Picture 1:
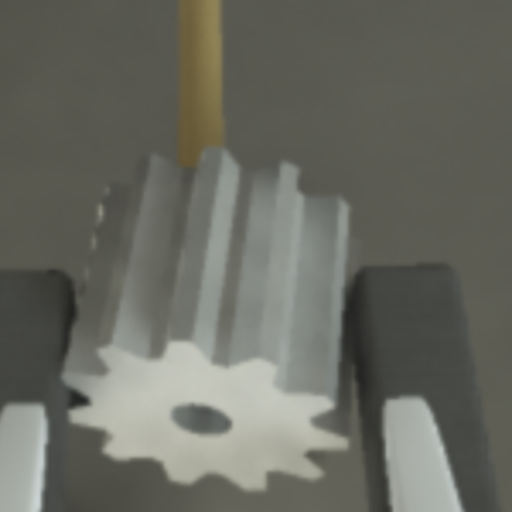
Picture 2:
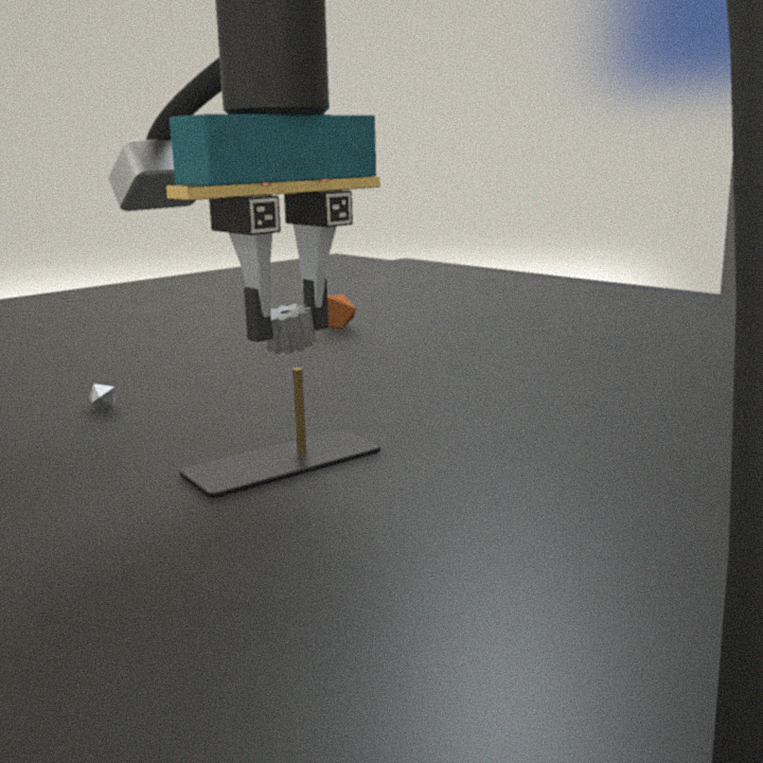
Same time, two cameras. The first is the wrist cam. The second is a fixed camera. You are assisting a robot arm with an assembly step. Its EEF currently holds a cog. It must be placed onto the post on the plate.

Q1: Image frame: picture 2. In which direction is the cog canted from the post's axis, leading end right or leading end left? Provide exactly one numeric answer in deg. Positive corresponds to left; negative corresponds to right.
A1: -7
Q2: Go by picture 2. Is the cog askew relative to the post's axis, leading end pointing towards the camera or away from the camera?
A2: Away
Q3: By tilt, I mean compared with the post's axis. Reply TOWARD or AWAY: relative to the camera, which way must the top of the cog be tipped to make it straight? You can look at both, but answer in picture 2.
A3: AWAY
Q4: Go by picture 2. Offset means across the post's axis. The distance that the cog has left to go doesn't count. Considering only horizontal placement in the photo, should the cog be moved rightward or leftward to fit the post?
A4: It should be moved rightward.
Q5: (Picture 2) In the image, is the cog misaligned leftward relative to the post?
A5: Yes
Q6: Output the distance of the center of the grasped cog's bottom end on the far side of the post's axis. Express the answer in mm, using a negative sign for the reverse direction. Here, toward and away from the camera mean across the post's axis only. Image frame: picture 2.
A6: 8.3
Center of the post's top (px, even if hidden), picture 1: [200, 181]
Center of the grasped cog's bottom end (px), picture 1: [229, 226]
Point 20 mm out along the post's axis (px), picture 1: [201, 367]
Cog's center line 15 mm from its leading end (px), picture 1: [206, 380]
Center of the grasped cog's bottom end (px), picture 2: [291, 345]
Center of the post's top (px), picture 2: [297, 368]
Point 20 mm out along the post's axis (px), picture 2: [295, 330]
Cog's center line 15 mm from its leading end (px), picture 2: [286, 318]
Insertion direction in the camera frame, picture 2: [0.02, 0.96, 0.28]
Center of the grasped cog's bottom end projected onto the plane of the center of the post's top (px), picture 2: [292, 364]
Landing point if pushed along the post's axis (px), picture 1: [227, 135]
